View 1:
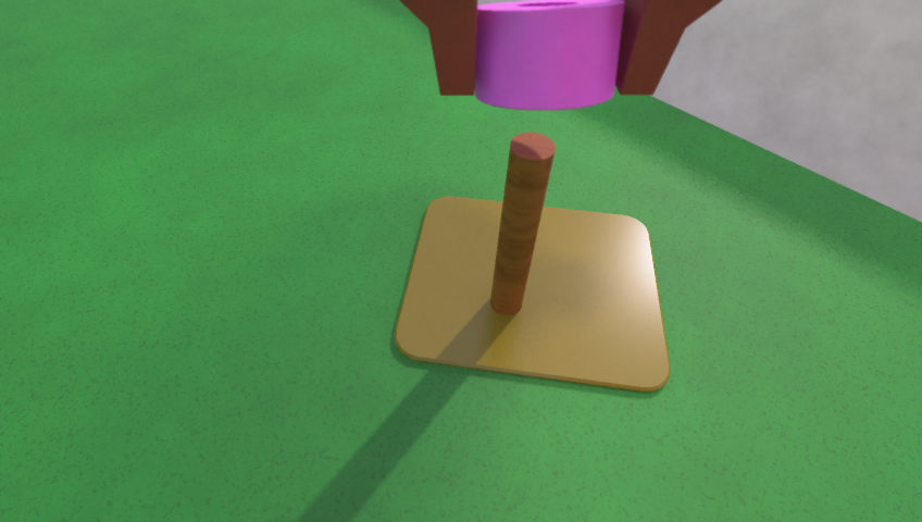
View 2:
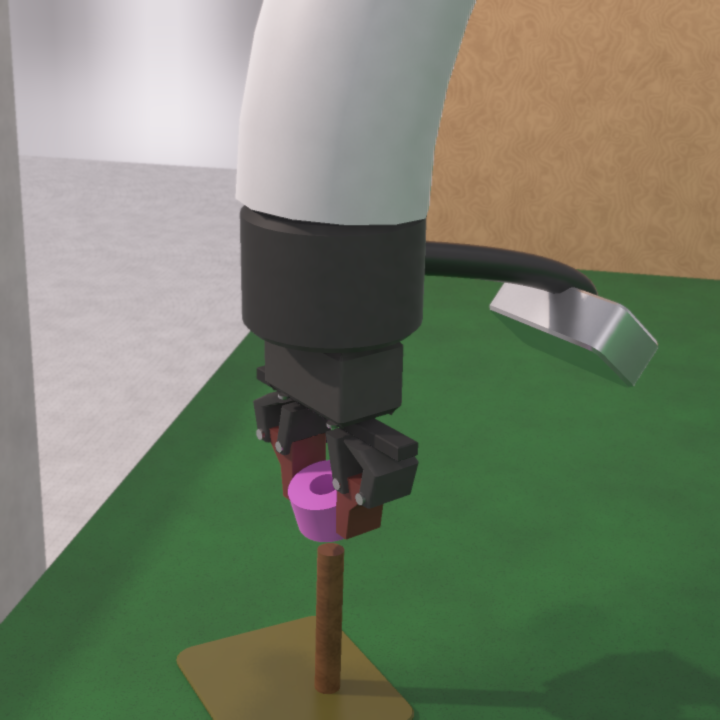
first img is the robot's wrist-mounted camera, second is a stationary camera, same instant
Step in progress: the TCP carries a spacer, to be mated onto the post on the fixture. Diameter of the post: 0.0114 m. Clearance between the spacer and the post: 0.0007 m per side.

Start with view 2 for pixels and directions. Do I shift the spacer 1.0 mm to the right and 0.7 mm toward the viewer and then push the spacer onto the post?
No. That move goes the wrong way. Swing the spacer's rear end 14 deg to the right and 15 deg away from the viewer, pivoting on its bottom. Shift the spacer 1.0 mm to the left and 0.7 mm toward the viewer. Then push it straight on.
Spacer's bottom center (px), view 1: (542, 94)
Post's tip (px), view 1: (532, 145)
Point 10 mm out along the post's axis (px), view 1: (538, 111)
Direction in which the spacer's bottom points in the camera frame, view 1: [0.04, 0.86, 0.51]
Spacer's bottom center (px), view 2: (334, 516)
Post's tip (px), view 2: (330, 549)
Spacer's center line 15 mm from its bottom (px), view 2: (326, 490)
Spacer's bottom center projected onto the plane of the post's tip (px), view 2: (333, 548)
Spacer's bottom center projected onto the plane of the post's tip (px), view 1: (533, 148)

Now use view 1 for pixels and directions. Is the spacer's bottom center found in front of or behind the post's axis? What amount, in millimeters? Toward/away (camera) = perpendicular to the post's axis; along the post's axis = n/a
In front, 1.2 mm

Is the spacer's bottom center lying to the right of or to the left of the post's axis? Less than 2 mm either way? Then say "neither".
neither
